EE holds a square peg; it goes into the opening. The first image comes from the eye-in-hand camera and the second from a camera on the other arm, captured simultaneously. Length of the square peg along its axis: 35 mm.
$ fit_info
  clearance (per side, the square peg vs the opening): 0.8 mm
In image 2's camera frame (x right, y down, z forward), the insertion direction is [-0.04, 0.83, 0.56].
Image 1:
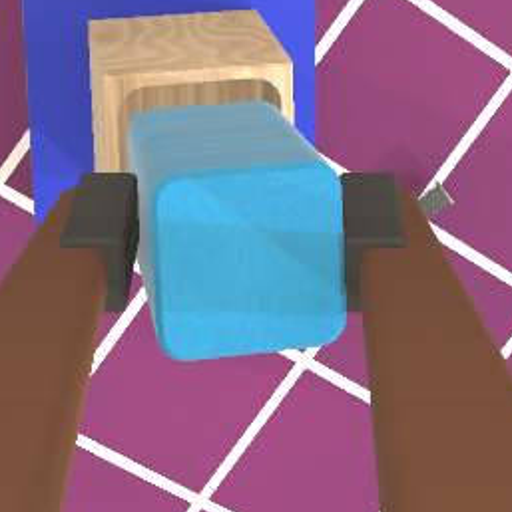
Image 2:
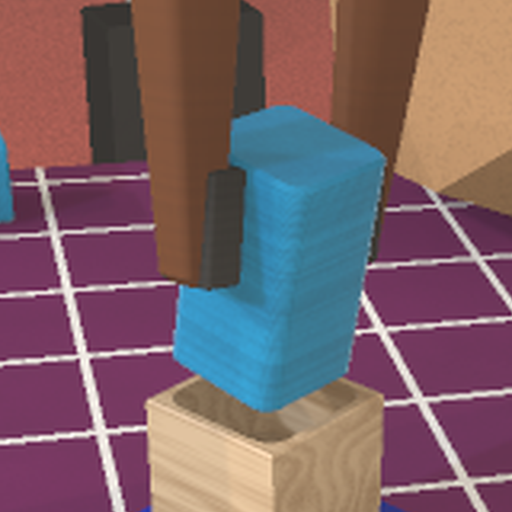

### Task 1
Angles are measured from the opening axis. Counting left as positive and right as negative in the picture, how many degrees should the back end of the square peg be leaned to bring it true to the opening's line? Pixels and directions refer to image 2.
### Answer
7.5°

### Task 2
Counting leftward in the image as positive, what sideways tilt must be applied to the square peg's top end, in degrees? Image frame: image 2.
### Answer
7.5°

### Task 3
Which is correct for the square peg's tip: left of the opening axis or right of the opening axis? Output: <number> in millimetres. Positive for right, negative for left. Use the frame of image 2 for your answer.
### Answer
-0.7

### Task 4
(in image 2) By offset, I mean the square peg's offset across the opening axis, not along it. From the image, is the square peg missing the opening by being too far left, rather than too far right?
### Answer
Yes

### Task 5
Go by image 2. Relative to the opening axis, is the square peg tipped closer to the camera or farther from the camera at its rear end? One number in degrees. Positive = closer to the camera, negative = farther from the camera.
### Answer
+4.9

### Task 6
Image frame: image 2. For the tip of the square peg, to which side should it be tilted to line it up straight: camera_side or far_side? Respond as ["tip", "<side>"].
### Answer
["tip", "camera_side"]

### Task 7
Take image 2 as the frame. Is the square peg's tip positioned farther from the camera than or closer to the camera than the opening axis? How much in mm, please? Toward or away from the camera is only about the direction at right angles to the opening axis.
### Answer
Farther, 0.7 mm

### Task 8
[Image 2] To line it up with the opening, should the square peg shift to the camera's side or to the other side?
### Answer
the camera's side
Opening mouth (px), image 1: [202, 159]
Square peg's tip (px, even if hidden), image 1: [207, 180]
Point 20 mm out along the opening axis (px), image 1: [227, 222]
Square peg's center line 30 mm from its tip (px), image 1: [242, 247]
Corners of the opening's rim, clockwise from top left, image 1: [116, 88], [281, 75], [283, 227], [122, 243]
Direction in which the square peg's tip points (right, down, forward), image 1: [-0.18, -0.09, 0.98]
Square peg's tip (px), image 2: [260, 365]
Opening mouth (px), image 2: [265, 395]
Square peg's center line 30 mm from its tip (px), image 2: [286, 180]
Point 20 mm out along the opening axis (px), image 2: [264, 272]
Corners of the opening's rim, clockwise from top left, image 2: [161, 398], [260, 348], [368, 393], [271, 448]
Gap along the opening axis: 4.8 mm
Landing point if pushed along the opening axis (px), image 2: [261, 393]
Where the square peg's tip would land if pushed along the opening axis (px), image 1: [202, 166]
